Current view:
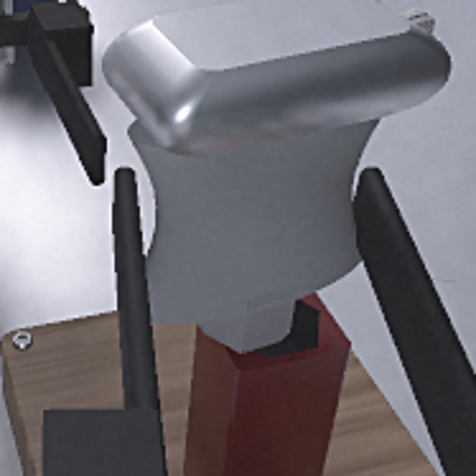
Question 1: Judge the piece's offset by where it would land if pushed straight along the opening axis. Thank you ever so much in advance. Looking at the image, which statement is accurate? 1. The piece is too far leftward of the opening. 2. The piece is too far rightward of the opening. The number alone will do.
1
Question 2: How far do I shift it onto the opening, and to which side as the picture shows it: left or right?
5.4 mm to the right
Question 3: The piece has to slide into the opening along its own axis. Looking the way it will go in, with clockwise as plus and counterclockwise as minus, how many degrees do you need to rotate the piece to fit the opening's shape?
+6°
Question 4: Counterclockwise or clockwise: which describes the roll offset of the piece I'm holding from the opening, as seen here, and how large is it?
Counterclockwise, 6°.
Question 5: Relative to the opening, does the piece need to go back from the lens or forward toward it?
Back from the lens, 3.0 mm.
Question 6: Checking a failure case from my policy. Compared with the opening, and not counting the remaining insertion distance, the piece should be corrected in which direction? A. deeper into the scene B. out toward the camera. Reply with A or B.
A
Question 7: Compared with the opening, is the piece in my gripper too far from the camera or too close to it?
It's too close to the camera.
